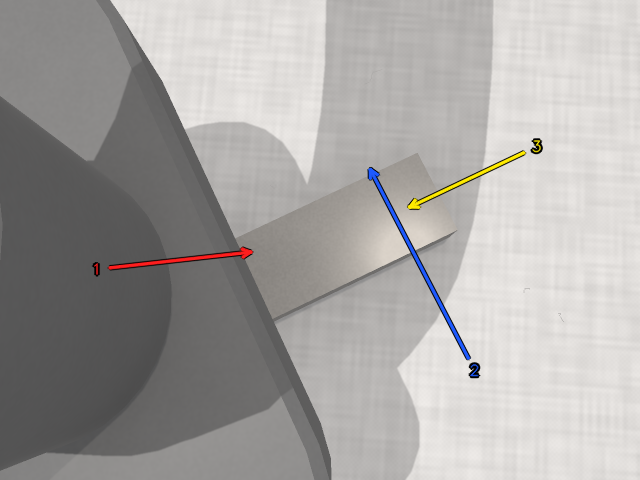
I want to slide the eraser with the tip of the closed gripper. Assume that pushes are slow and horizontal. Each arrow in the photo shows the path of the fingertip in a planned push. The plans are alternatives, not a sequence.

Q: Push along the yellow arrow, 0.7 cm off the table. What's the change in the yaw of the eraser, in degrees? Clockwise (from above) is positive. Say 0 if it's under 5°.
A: 0

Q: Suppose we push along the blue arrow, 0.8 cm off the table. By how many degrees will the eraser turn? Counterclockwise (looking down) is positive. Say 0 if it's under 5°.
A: 52
